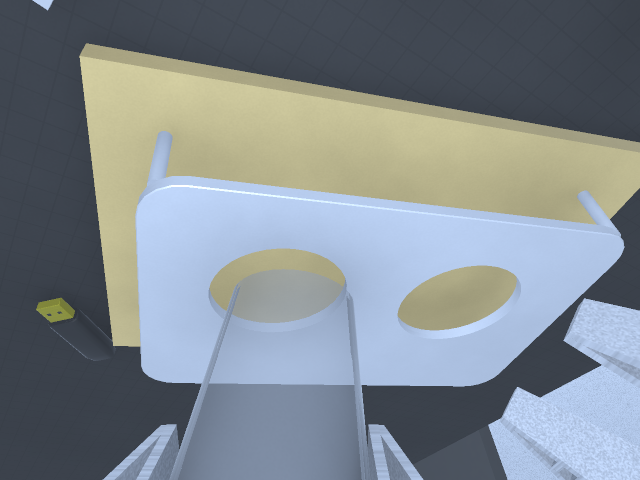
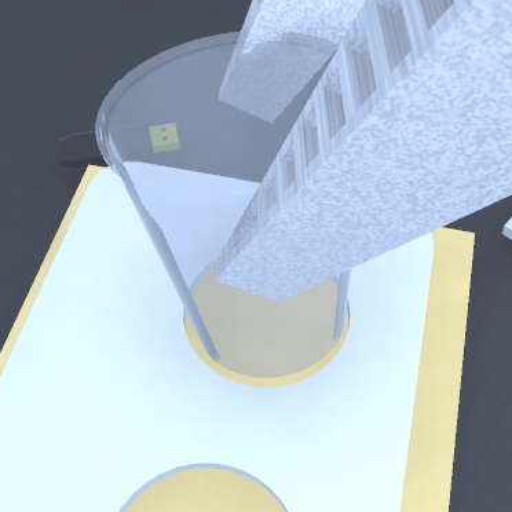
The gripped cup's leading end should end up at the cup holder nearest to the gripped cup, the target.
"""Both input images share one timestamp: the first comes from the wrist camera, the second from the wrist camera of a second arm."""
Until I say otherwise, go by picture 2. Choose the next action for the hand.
Swing the gripped cup's rear end 6° to the right and 10° toward the viewer, pivoting on its tip. Shift the gripped cup 5.3 mm away from the viewer. Then push it straight in.
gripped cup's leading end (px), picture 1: (293, 302)
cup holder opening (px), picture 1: (278, 294)
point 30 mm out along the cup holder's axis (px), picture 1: (283, 363)
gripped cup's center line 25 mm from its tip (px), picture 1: (286, 364)
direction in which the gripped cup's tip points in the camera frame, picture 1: [0.07, -0.79, 0.60]
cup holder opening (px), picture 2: (266, 311)
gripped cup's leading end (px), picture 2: (271, 316)
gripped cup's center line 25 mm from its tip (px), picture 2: (261, 261)
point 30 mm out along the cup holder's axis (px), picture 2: (266, 258)
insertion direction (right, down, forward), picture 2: [-0.01, 0.50, 0.86]
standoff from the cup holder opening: 5.4 mm
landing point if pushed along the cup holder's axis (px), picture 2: (270, 325)
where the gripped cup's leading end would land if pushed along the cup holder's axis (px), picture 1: (292, 291)
